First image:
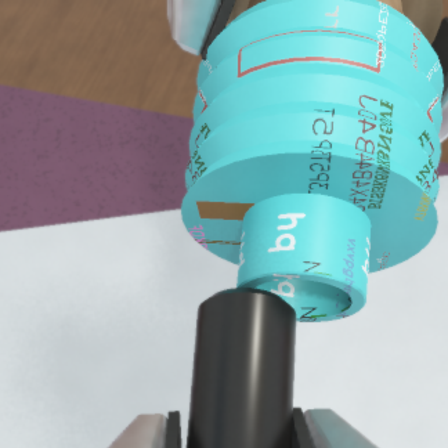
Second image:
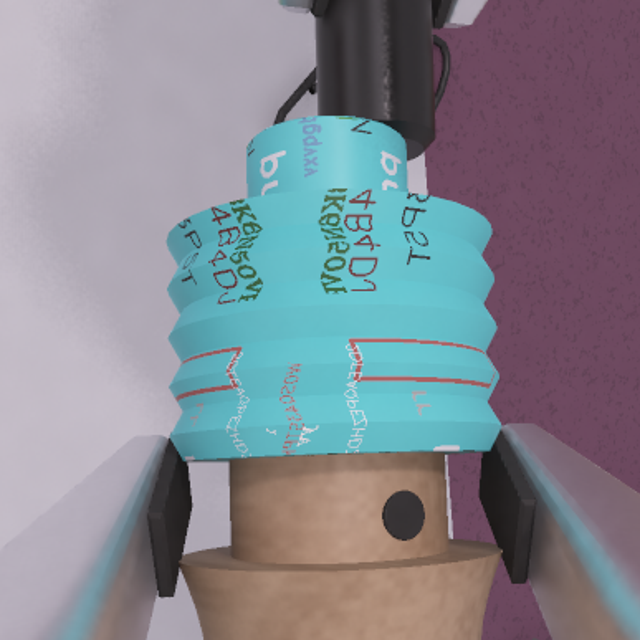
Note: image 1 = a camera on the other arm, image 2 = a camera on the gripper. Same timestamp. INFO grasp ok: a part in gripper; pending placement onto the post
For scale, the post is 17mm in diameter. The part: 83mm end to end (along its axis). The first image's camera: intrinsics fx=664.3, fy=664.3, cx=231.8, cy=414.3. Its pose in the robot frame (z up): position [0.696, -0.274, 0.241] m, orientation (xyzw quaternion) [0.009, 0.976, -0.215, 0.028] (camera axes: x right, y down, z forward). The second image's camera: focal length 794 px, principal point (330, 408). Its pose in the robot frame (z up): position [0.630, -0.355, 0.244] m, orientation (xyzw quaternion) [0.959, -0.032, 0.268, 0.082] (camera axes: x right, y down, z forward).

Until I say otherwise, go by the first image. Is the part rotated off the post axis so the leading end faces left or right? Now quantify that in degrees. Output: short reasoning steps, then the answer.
Leading end at (300, 300)
50 mm back along its center line: (321, 46)
If it were straight, that would be at (309, 61)
The difference has a component of 10.6 px right
At about 5.33 px/mm, that's 10.6 / 5.33 = 2.0 mm
Its back end leans asin(2.0 / 50) = 2° that way, so its leading end points left
Final answer: left, 2°
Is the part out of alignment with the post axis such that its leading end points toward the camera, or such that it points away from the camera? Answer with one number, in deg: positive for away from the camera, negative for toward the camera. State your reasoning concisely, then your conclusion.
Leading end at (300, 300)
50 mm back along its center line: (321, 46)
If it were straight, that would be at (309, 61)
The difference has a component of 16.2 px toward the camera
At about 4.26 px/mm, that's 16.2 / 4.26 = 3.8 mm
Its back end leans asin(3.8 / 50) = 4° that way, so its leading end points away from the camera
Final answer: 4
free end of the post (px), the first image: (247, 305)
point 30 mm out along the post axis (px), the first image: (256, 156)
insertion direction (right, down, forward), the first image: [-0.06, 0.96, -0.27]
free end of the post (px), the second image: (377, 152)
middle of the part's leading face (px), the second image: (326, 150)
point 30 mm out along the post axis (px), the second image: (383, 358)
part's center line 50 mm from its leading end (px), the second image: (338, 512)
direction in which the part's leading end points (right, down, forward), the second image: [-0.03, -1.00, 0.08]
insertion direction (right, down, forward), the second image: [-0.03, -1.00, -0.01]
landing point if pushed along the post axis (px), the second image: (325, 142)
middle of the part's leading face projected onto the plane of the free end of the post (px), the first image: (300, 306)
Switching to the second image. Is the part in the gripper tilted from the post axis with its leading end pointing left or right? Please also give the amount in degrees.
0°
